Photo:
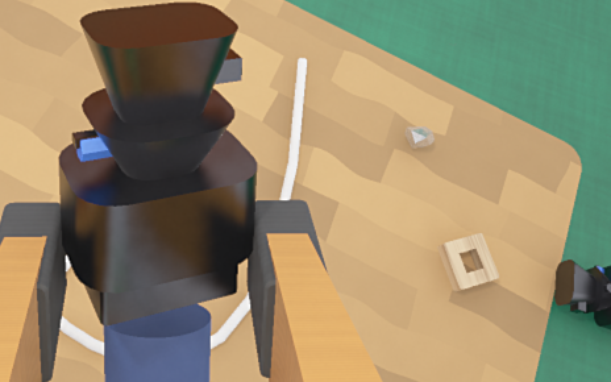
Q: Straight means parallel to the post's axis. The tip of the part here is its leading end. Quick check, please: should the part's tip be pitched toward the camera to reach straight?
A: Yes
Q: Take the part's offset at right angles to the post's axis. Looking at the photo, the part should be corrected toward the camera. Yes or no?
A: No
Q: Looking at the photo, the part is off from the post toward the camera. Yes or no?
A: Yes
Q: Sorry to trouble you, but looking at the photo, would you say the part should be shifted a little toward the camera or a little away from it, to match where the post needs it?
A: away
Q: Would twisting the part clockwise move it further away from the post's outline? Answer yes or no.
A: No
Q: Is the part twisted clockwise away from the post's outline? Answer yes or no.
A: No
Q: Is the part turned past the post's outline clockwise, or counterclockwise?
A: counterclockwise
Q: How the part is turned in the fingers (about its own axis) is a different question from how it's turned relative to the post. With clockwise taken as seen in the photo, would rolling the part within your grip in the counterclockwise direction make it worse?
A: Yes
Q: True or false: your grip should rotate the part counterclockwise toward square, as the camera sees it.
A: False
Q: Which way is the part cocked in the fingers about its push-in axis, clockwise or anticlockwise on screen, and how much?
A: anticlockwise, 19°
